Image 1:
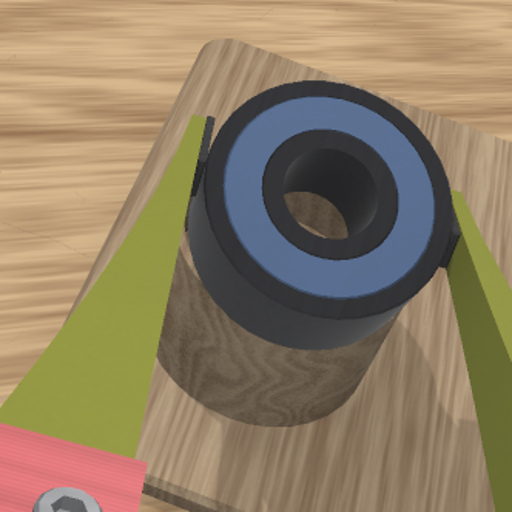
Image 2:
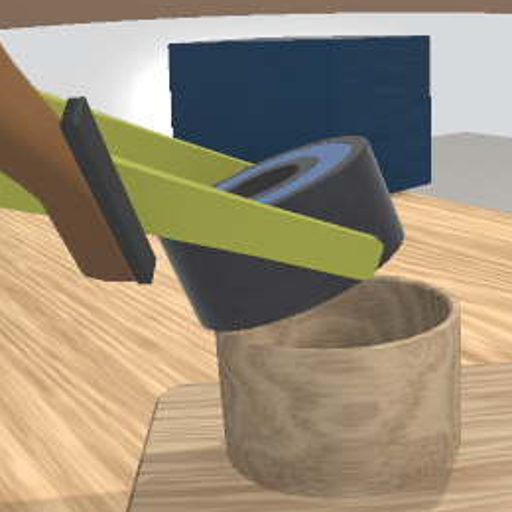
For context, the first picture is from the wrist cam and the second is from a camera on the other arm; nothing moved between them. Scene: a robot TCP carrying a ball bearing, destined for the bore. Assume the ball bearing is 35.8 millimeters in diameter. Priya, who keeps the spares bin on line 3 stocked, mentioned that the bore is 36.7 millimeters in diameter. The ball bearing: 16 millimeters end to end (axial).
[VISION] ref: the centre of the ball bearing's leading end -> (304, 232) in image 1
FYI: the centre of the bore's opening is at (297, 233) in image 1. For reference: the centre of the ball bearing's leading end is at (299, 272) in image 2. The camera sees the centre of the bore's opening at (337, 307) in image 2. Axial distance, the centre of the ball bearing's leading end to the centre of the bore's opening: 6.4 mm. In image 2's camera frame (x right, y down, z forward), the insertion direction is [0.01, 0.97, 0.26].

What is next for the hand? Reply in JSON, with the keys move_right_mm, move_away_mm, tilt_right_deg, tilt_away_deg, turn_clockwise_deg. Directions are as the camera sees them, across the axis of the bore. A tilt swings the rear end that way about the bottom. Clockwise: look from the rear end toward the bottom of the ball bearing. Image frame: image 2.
{"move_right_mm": 5.7, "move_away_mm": 0.8, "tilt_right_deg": 20, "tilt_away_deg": 3, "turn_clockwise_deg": 0}
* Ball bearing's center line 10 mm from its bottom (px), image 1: (320, 208)
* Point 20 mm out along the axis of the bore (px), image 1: (335, 145)
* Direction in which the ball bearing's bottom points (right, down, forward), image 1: [-0.19, 0.47, 0.86]
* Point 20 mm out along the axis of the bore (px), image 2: (332, 185)
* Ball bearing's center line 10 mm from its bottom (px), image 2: (274, 216)
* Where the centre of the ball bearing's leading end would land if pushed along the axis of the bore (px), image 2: (301, 310)
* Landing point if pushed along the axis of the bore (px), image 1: (292, 259)
